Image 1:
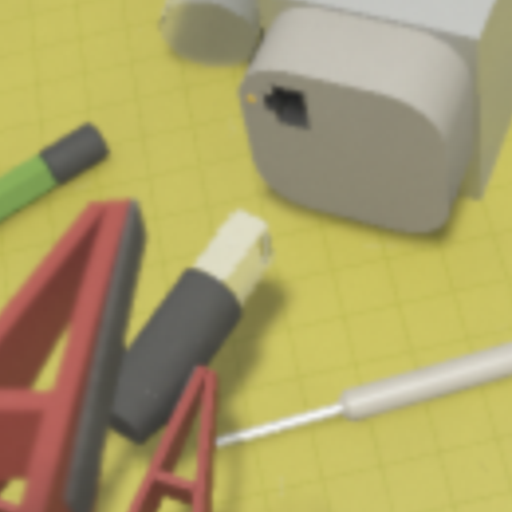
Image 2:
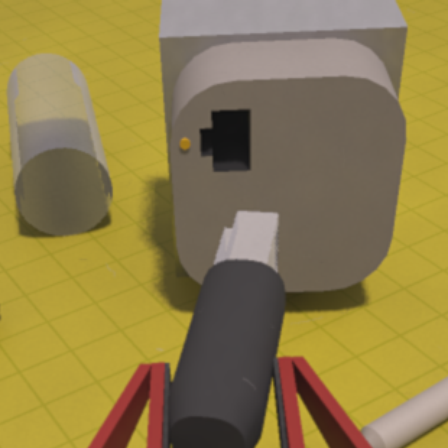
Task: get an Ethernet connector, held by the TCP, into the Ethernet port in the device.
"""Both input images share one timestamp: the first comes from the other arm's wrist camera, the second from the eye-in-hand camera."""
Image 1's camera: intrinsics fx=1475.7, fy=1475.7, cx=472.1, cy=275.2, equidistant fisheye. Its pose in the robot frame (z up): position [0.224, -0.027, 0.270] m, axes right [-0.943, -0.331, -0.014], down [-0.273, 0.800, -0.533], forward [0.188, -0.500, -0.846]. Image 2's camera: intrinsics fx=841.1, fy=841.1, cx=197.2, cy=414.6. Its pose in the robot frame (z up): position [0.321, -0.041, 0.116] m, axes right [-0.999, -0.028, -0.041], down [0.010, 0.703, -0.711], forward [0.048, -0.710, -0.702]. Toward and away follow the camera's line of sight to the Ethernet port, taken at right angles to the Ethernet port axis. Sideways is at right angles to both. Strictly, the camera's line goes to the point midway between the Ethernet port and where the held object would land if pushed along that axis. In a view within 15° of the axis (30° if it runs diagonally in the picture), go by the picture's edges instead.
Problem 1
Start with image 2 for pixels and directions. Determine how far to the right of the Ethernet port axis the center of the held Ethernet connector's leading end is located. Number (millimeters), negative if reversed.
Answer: +3
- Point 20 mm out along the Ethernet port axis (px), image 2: [235, 197]
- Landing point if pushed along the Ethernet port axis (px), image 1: [309, 124]
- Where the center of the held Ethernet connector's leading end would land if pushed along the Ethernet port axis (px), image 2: [250, 161]
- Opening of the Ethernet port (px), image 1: [290, 107]

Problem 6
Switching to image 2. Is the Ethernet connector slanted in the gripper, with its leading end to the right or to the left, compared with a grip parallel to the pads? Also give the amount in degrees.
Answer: Right, 11°
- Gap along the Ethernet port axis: 27 mm
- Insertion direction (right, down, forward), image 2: [0.00, -0.70, 0.71]
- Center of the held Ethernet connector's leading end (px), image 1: [257, 232]
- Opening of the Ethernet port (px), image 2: [231, 141]
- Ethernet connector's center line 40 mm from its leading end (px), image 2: [216, 410]

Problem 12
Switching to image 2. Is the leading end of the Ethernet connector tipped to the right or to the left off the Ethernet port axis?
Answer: Right

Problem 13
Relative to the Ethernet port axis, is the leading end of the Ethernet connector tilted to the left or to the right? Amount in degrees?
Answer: Right, 11°
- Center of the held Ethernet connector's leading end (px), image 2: [258, 241]
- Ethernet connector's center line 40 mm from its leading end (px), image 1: [139, 396]
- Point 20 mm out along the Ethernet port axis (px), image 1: [252, 185]

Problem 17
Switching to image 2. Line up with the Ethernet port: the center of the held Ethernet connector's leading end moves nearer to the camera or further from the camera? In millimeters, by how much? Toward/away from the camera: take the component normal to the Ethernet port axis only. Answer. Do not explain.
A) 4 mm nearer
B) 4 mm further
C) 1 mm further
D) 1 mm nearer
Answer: A

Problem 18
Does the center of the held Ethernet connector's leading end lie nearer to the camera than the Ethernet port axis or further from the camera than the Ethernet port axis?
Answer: Further
